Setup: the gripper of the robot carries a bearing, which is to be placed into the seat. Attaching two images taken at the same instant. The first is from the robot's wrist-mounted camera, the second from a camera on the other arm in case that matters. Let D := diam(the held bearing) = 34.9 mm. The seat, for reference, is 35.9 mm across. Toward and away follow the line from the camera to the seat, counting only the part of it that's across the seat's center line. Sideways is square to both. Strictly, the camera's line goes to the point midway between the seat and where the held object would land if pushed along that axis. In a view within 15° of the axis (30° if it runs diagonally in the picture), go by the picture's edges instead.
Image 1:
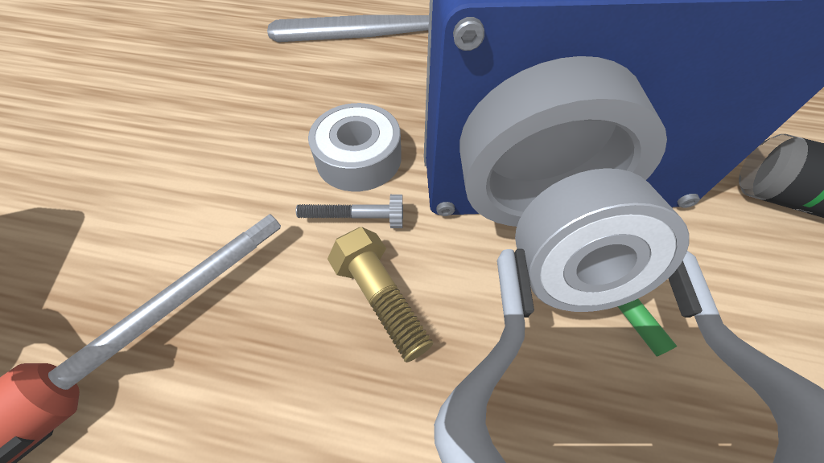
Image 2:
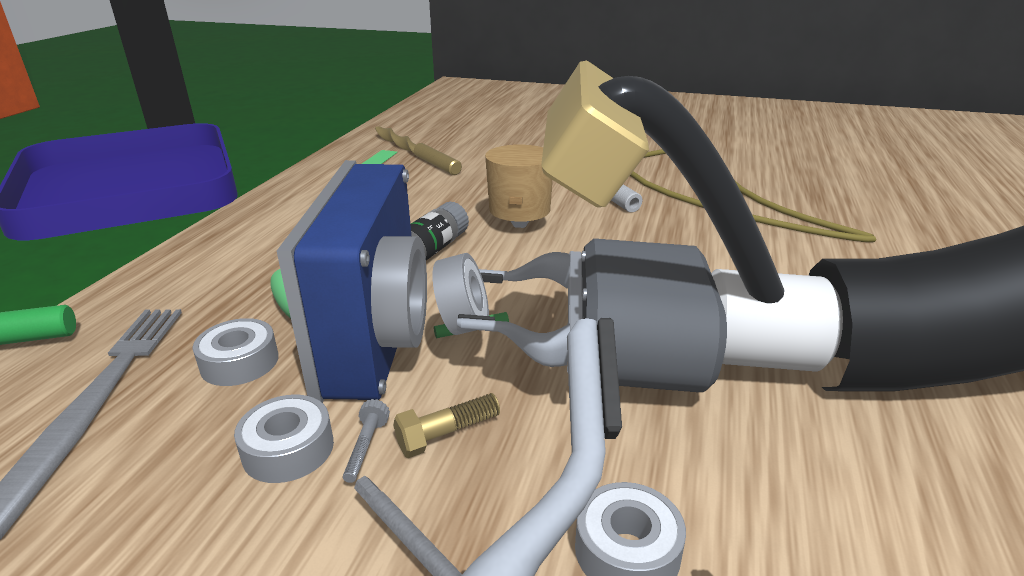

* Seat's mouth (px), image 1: (559, 176)
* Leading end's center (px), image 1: (583, 227)
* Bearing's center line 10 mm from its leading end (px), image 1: (599, 254)
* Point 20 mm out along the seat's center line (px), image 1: (581, 242)
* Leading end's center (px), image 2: (447, 297)
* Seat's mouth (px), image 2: (417, 292)
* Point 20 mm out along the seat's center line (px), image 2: (462, 292)
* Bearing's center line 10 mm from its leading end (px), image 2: (468, 292)
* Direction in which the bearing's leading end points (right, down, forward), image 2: [-0.95, 0.24, 0.20]
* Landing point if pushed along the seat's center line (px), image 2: (420, 296)
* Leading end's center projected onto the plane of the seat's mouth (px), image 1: (570, 189)
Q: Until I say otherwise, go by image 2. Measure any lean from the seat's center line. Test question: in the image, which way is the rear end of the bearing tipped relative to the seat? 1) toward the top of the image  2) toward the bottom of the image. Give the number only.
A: 1
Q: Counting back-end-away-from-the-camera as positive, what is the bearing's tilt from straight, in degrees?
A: -10 degrees
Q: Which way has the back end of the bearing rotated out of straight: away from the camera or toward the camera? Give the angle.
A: Toward the camera, 10°
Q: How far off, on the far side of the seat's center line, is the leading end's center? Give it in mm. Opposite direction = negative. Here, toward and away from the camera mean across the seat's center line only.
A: 7.3
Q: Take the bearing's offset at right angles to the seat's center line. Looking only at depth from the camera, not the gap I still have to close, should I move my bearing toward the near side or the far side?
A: Toward the near side.
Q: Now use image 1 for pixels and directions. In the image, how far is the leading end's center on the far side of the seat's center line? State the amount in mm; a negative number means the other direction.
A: 7.4
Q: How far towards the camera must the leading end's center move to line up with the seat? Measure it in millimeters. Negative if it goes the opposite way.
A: 7.4
